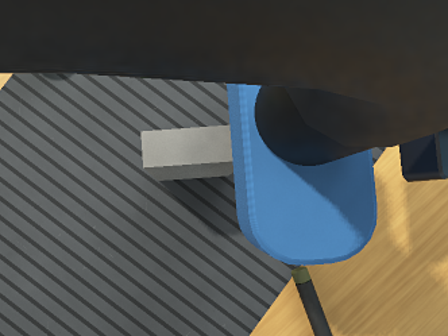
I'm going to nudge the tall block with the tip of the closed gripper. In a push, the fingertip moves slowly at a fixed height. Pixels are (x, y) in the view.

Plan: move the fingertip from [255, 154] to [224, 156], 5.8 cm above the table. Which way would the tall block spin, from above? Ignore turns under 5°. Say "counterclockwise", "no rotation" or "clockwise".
no rotation

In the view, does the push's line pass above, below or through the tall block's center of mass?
Through it

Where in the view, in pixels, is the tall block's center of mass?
[193, 157]

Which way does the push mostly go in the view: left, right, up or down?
left
